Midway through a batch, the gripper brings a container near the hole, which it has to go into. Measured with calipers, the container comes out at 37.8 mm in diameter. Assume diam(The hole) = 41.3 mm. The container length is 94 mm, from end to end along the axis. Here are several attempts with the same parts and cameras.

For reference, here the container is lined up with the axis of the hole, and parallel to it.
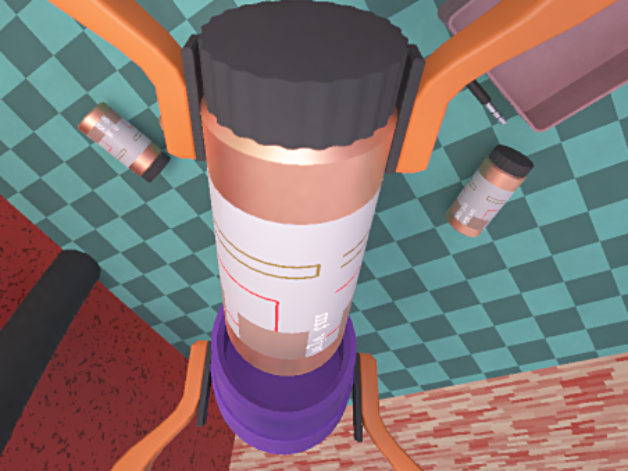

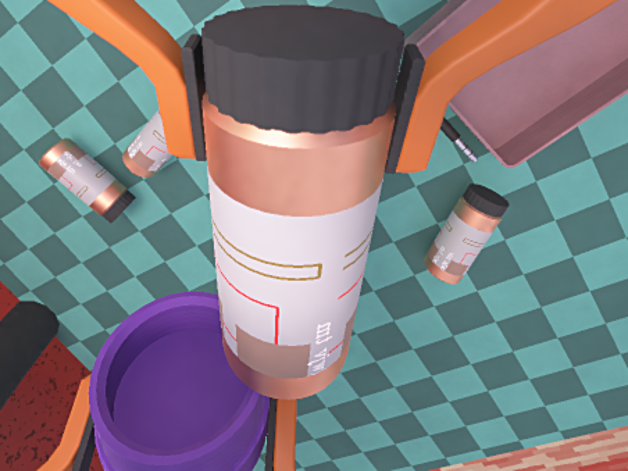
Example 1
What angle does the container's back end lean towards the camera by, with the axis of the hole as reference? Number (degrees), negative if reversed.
2
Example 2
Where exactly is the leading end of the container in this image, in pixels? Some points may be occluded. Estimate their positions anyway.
(285, 335)
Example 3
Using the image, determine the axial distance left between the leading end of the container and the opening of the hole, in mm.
1.3

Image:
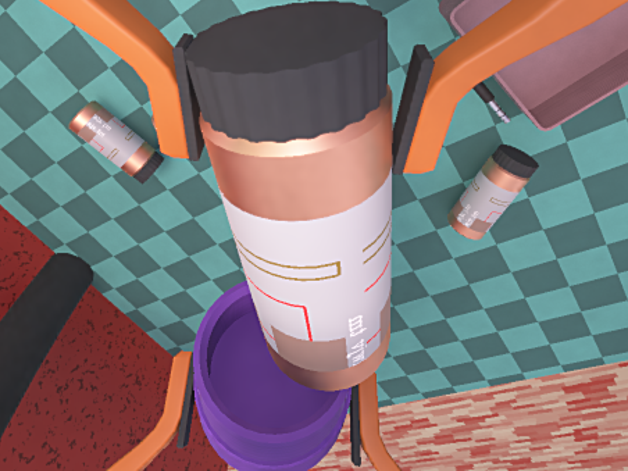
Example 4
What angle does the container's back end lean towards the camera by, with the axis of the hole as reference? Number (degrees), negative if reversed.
-2
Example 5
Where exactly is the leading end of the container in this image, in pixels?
(326, 327)
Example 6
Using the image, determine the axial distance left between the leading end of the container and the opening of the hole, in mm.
4.6

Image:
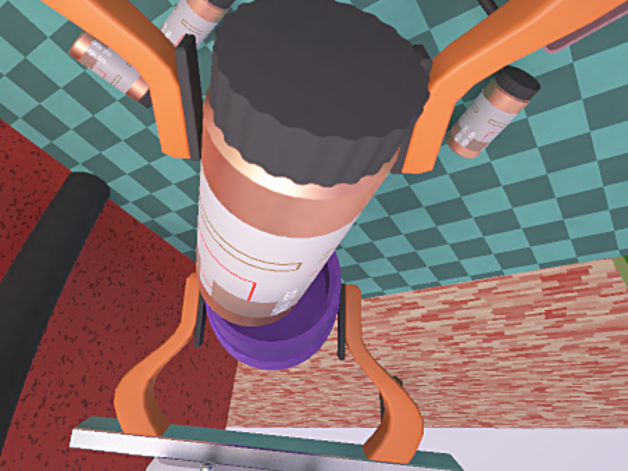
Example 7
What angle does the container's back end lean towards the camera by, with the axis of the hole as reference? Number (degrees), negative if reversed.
2
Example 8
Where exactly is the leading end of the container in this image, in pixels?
(251, 269)
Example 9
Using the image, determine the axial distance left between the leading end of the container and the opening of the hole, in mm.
4.1

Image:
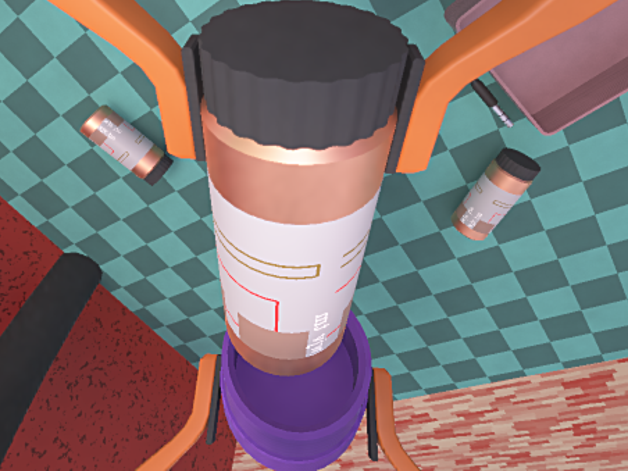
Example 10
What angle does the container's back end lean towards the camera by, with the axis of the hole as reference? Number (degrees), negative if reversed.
0
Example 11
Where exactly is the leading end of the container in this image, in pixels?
(285, 314)
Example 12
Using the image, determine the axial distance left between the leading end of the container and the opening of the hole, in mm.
13.1

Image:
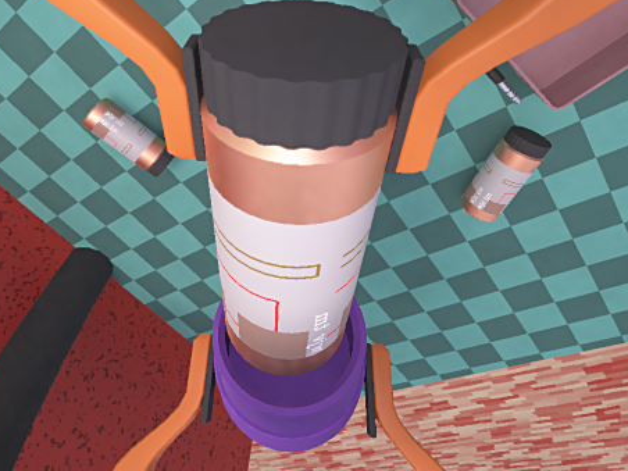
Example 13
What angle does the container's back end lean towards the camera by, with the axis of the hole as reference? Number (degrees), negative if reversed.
-1
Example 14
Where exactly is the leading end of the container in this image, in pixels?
(285, 314)
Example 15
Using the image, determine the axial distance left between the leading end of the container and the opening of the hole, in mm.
3.3

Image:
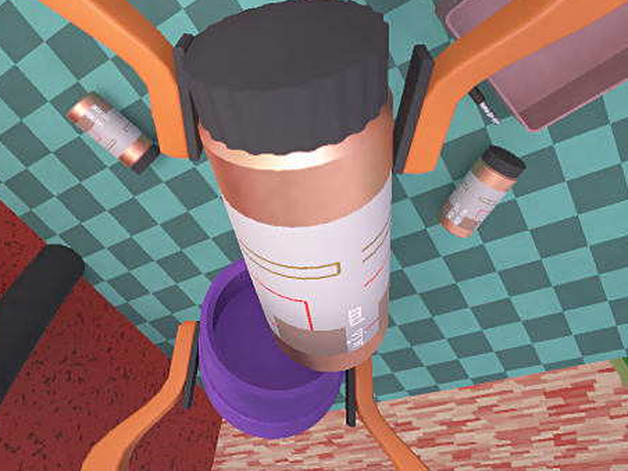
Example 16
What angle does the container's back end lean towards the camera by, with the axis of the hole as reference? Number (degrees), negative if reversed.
5
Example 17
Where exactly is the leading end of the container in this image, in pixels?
(326, 310)
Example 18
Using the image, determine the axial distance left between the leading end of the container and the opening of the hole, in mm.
3.9

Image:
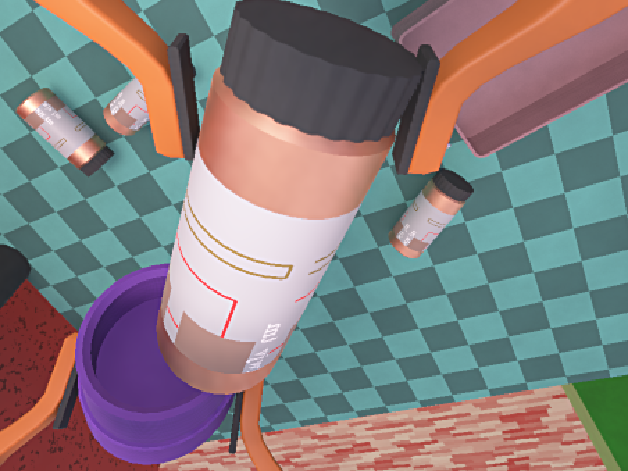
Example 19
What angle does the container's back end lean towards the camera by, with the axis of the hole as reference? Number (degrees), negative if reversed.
-2
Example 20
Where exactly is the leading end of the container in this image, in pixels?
(220, 329)
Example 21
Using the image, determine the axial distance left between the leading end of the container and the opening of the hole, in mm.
5.8
